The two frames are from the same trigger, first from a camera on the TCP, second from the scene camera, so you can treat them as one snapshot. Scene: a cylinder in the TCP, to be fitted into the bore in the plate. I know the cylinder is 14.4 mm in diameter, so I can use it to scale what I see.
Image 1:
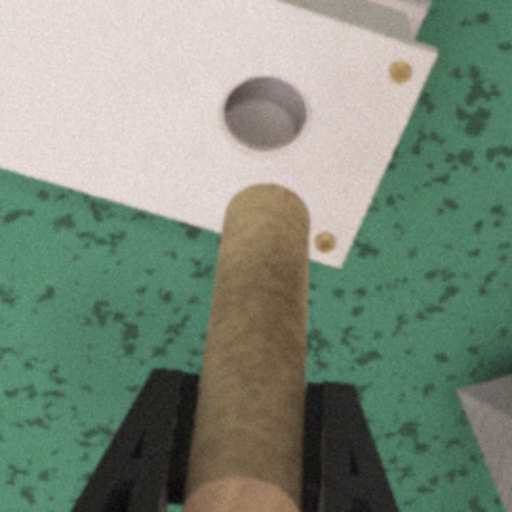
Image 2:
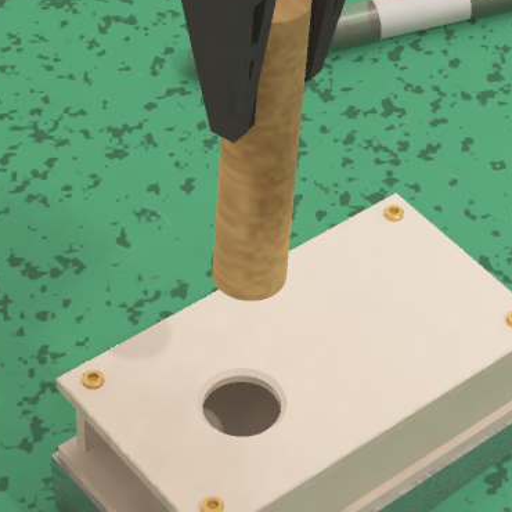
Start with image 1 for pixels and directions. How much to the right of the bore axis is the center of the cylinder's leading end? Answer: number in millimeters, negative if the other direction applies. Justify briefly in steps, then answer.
Tip at (267, 220), bore at (265, 117)
Gap along the axis ≈ 38.4 mm
Pushed straight in, it lands at (269, 114)
Its miss has a component of 4.2 px right
Scale that way ≈ 5.15 px/mm
Offset = 4.2 / 5.15 = 0.8 mm
Answer: +0.8
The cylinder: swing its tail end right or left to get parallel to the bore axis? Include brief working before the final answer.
Tip at (267, 220)
50 mm back along its center line: (249, 424)
If it were straight, that would be at (262, 424)
The difference has a component of 13.5 px left
At about 7.62 px/mm, that's 13.5 / 7.62 = 1.8 mm
Its tail end leans asin(1.8 / 50) = 2° that way, so its tip points right
Answer: Right
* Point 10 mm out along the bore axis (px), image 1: (264, 142)
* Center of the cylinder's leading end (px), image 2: (249, 274)
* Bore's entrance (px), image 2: (242, 402)
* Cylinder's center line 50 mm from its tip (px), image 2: (265, 73)
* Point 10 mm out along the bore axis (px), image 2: (243, 369)
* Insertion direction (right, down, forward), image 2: [-0.08, 0.79, 0.61]
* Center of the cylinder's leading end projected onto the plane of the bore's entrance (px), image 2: (242, 406)
